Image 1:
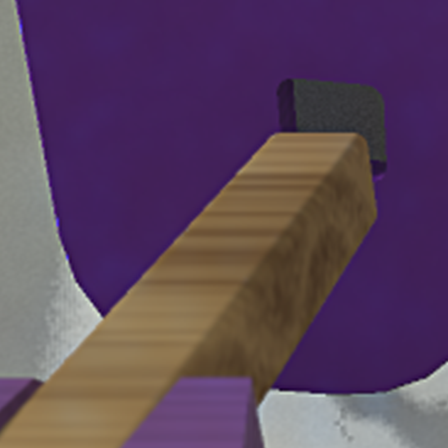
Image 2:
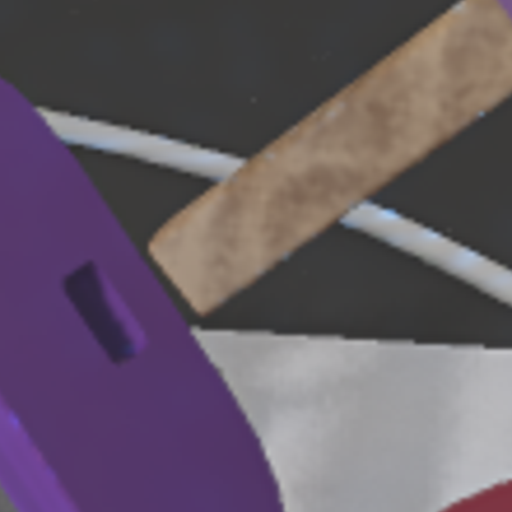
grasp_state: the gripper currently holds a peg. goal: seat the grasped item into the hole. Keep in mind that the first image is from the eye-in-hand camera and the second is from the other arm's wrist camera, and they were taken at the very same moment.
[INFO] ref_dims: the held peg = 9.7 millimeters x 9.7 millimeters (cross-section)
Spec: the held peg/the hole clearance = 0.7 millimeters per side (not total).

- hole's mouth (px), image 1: x=332, y=130
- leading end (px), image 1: x=324, y=178
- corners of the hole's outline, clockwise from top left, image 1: x=275, y=76, x=383, y=86, x=387, y=182, x=284, y=173
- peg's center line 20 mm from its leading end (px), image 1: x=257, y=266
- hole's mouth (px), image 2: x=105, y=313
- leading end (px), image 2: x=184, y=269
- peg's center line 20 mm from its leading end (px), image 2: x=331, y=161
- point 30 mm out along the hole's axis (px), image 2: x=331, y=163
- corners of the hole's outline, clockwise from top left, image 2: x=57, y=282, x=93, y=257, x=151, y=343, x=117, y=370
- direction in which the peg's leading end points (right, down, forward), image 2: [-0.72, 0.52, 0.47]
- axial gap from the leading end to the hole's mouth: 9.6 mm
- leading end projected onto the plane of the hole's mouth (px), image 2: x=115, y=315
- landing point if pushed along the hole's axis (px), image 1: x=350, y=139

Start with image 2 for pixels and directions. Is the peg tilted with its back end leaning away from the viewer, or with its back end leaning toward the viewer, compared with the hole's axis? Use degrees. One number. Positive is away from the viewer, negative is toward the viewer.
-0.2

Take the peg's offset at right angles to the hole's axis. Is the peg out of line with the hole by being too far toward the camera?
No

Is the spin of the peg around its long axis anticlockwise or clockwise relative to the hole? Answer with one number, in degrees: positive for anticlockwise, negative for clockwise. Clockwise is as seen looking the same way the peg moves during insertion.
5.5

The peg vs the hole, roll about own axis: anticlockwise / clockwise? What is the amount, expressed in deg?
anticlockwise, 5.5°

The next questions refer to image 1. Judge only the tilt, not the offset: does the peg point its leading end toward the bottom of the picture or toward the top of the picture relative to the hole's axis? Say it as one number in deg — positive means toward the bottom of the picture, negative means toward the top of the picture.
2.8

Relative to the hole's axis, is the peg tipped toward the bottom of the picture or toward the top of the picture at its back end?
up
